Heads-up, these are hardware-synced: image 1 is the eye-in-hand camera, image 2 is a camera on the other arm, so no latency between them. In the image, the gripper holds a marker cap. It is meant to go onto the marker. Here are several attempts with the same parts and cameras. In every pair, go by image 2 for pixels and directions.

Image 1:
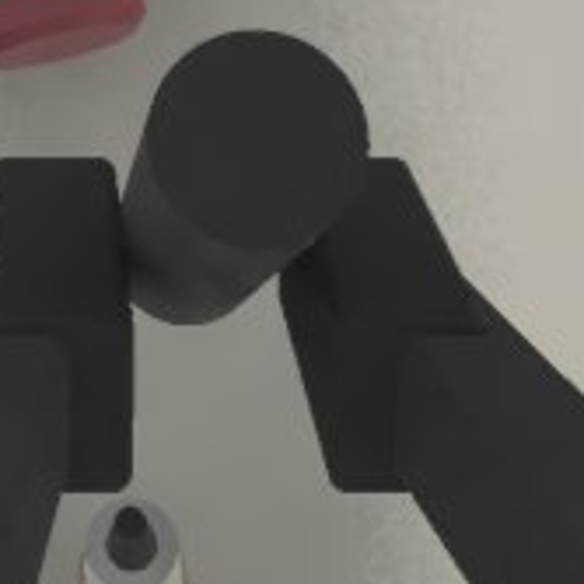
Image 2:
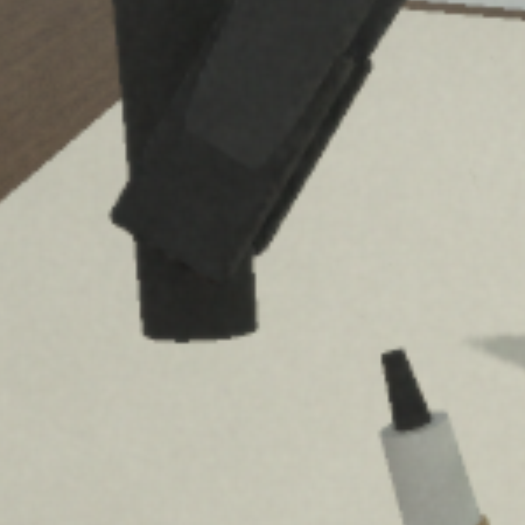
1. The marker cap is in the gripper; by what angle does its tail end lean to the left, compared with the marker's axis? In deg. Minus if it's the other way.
-14

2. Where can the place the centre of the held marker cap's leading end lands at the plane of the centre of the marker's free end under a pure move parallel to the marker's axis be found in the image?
[219, 388]

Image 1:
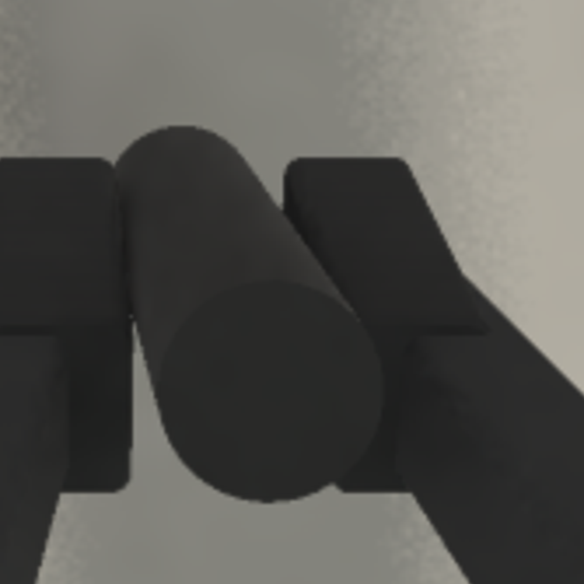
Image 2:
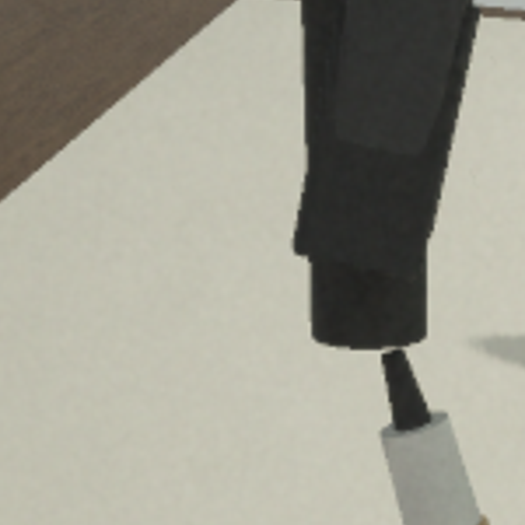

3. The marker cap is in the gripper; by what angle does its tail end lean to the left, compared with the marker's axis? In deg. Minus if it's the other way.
-15

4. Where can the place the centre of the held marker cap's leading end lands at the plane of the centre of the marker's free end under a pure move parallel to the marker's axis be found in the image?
[373, 352]

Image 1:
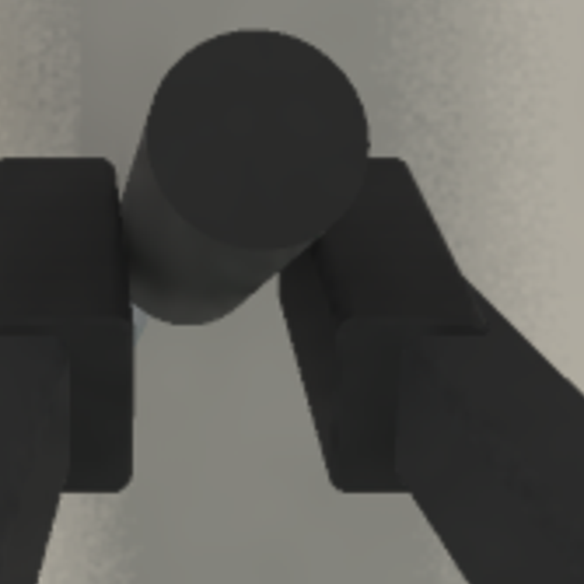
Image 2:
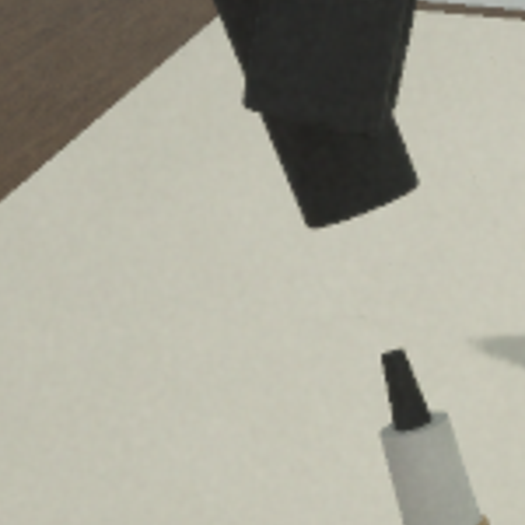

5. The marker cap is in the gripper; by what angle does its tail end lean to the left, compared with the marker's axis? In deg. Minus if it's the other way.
6

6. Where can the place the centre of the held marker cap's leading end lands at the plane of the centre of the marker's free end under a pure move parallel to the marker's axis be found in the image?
[406, 350]

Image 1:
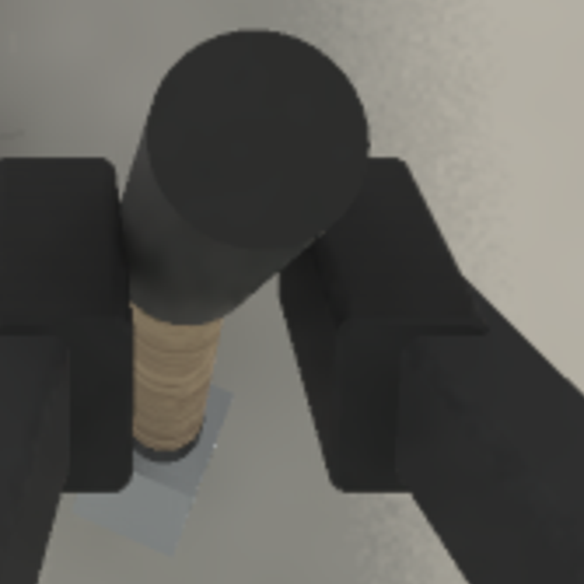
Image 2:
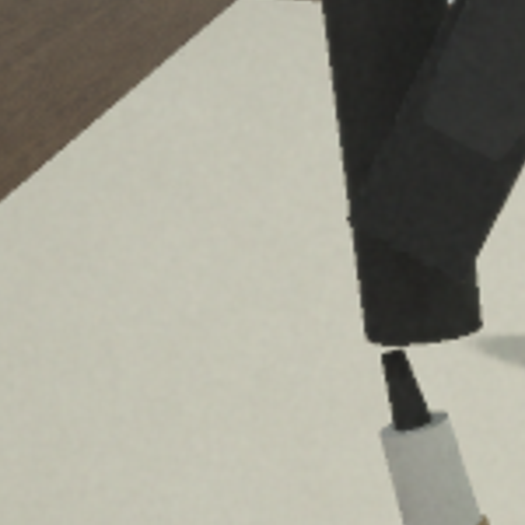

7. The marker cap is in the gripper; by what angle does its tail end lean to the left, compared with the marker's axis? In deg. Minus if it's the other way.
-9

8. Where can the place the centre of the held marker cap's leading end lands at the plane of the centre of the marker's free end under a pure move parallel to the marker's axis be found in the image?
[427, 343]
